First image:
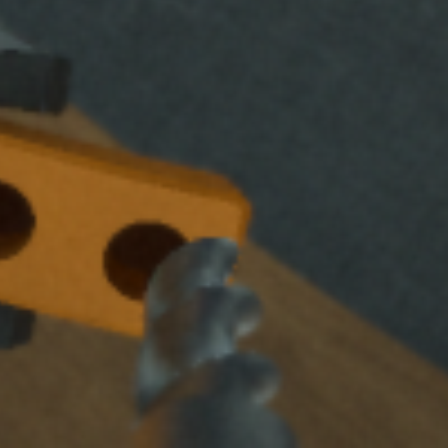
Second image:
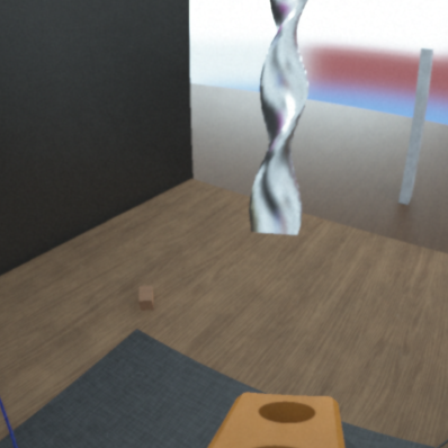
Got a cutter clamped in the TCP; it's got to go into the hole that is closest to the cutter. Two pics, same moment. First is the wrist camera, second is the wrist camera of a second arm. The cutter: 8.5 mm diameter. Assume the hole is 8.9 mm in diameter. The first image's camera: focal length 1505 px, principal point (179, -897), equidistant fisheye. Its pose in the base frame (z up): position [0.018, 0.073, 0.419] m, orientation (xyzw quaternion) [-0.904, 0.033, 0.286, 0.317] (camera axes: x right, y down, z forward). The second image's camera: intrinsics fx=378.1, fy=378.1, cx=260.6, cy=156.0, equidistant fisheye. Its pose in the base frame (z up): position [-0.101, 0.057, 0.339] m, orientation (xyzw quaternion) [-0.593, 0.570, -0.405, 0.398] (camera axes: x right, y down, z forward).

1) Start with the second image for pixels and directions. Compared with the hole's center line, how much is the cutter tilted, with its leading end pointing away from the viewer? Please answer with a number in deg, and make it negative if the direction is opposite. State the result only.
2
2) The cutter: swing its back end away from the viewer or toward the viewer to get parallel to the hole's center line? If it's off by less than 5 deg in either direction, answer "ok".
ok
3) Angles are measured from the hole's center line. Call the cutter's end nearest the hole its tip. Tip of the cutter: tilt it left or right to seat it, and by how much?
Right by 3°
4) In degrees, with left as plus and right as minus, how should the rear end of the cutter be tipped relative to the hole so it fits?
+3°
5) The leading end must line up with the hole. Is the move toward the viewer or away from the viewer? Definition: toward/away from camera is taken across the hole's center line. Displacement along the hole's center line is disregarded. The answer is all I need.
Toward
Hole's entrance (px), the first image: (148, 262)
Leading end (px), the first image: (200, 277)
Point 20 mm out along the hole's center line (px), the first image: (153, 290)
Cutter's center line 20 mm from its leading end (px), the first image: (203, 326)
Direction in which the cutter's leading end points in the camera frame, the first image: [0.00, 0.56, 0.83]
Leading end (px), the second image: (273, 233)
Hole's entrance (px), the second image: (286, 411)
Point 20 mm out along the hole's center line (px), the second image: (292, 290)
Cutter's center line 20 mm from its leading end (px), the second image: (282, 113)
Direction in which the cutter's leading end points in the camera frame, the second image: [-0.08, 0.97, -0.21]
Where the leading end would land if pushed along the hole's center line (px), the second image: (267, 403)
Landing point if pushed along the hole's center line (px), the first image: (184, 238)
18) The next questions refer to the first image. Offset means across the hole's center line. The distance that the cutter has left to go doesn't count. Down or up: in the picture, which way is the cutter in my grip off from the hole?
up
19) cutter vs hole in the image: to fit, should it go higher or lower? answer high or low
low
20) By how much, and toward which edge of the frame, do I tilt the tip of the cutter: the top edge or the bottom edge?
2° toward the bottom edge
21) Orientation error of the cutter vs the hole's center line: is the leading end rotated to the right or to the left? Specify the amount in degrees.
2 deg right
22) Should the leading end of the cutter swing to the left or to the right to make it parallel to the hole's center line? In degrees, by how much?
2 deg left
